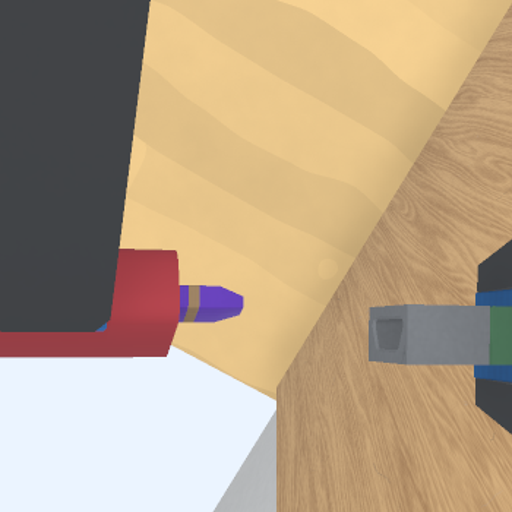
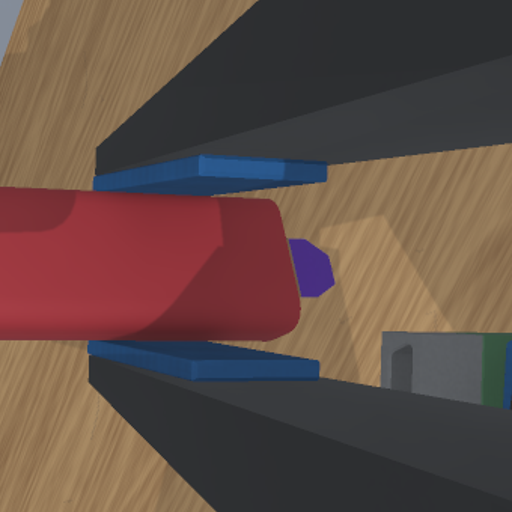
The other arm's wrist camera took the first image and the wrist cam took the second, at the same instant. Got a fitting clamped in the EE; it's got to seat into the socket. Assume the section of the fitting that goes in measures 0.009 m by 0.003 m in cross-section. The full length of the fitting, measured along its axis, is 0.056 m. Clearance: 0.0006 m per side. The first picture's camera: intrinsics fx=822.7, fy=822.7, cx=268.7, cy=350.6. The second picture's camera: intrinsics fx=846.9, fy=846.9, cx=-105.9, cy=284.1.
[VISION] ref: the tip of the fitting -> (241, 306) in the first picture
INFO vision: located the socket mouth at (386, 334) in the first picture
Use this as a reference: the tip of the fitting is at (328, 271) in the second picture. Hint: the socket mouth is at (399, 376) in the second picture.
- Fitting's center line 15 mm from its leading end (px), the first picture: (139, 305)
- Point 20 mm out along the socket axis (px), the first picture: (241, 332)
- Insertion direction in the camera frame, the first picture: [0.97, 0.01, 0.24]
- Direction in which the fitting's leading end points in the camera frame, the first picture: [0.97, 0.00, 0.24]
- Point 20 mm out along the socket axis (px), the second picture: (289, 377)
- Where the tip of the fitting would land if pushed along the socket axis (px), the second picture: (422, 274)
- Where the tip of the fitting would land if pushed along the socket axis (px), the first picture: (347, 308)
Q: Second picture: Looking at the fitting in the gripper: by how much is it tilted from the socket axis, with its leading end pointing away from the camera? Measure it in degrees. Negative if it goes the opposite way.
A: 0
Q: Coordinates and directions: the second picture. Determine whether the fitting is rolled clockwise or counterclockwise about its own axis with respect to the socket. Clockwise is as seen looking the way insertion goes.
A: Counterclockwise
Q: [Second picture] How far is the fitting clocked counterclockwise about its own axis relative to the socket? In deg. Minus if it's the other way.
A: 20
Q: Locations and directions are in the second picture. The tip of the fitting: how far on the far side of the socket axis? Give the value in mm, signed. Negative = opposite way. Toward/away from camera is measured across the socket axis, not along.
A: -4.6
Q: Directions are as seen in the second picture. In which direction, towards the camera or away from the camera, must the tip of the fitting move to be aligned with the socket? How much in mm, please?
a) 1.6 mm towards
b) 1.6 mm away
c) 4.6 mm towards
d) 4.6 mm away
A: d
